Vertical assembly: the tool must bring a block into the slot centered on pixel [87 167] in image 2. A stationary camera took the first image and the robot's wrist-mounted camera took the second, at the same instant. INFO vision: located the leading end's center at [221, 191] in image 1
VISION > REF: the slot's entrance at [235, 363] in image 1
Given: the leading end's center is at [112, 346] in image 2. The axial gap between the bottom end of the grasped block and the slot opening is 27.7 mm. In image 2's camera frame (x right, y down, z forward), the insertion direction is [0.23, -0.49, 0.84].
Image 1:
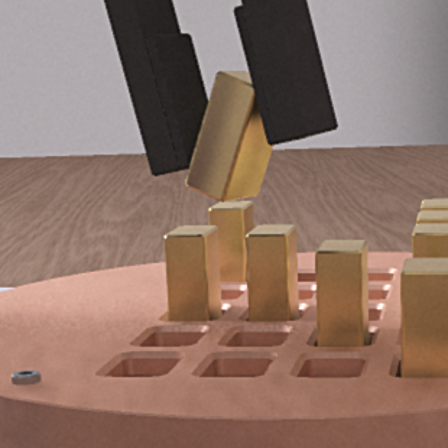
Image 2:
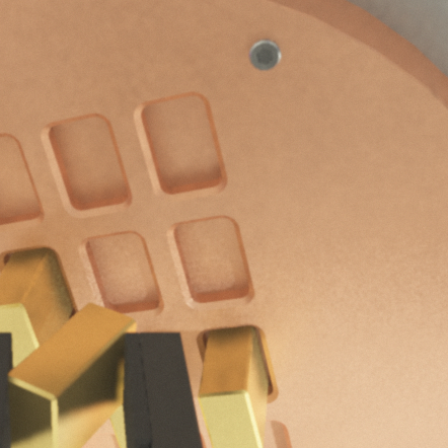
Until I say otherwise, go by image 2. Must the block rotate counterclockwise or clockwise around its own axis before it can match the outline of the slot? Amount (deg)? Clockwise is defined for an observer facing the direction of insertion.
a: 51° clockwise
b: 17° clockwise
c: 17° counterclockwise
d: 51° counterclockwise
c

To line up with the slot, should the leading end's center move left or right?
Left

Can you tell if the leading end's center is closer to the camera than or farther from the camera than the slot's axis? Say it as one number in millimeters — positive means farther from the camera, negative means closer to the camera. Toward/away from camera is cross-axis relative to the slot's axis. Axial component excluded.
12

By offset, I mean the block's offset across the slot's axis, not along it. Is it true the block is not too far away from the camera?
No

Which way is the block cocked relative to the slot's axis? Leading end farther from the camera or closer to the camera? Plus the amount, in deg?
9° closer

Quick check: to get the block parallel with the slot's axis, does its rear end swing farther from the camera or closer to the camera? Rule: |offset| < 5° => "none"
Closer

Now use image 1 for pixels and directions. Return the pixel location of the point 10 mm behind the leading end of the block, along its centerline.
[237, 139]

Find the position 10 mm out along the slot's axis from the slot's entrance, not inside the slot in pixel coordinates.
[233, 307]

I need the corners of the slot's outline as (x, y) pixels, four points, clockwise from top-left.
[214, 352], [273, 352], [258, 375], [195, 375]

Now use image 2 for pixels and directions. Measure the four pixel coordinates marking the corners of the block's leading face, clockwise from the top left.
[91, 303], [135, 319], [132, 389], [91, 372]

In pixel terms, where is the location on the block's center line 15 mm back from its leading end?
[56, 401]

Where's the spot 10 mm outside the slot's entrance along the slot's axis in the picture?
[73, 192]

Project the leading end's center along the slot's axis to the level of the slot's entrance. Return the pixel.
[142, 257]

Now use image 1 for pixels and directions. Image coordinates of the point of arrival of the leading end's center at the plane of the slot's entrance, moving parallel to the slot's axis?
[228, 339]

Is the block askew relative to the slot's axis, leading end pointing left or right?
Left

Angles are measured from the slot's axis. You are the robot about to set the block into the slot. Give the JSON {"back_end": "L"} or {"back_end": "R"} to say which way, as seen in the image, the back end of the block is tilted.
{"back_end": "R"}
